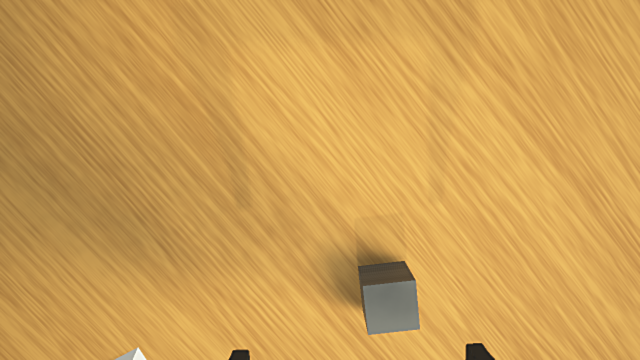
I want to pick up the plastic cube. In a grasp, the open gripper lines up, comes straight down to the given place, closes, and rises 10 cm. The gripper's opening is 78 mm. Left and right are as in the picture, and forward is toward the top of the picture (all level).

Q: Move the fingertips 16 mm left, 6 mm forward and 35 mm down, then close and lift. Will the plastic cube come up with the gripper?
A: No

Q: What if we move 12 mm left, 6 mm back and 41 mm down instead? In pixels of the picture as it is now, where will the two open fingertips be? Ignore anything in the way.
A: (240, 317) and (406, 313)

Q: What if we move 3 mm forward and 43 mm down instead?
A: (266, 296) and (432, 291)

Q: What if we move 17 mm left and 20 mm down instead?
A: (218, 328) and (406, 323)
